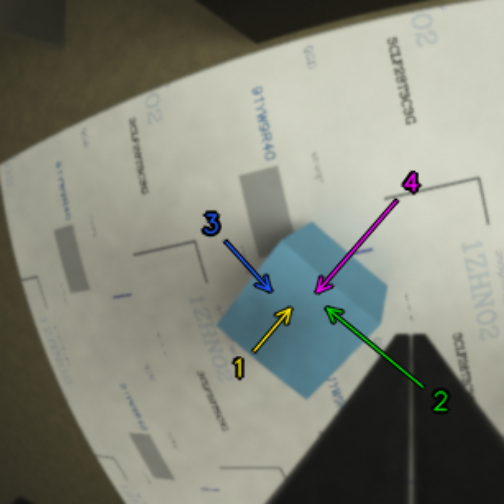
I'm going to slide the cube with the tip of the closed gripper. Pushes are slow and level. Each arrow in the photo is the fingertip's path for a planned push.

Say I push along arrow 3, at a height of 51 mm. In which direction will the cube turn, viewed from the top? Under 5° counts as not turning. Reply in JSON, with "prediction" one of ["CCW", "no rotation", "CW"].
{"prediction": "no rotation"}
